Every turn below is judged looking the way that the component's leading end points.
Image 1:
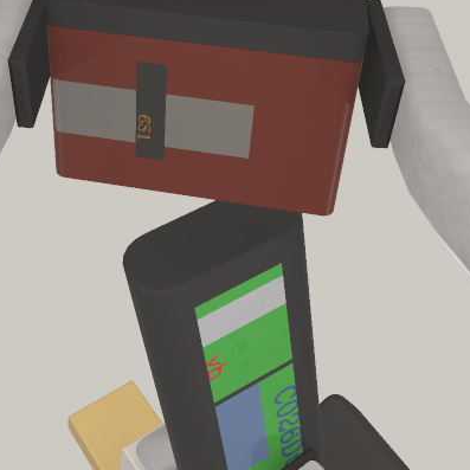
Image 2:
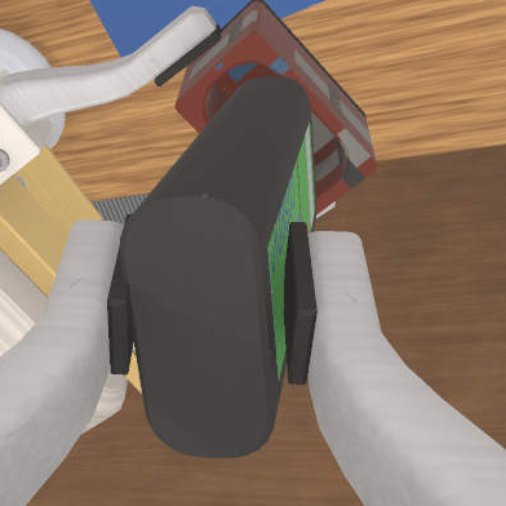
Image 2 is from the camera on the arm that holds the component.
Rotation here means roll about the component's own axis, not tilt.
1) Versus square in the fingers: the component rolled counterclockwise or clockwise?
counterclockwise
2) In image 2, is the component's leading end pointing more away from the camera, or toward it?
away
